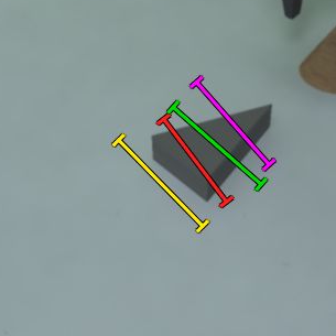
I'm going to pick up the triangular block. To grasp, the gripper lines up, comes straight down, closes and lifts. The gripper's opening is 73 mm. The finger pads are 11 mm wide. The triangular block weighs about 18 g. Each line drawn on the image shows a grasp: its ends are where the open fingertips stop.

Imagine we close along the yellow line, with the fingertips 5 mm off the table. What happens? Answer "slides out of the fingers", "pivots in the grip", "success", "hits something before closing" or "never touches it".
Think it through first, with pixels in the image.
Open fingertips: (118, 140) and (202, 226)
Way in: clear.
Between the pads: nothing. They close 4 mm to the side of it.
Answer: never touches it
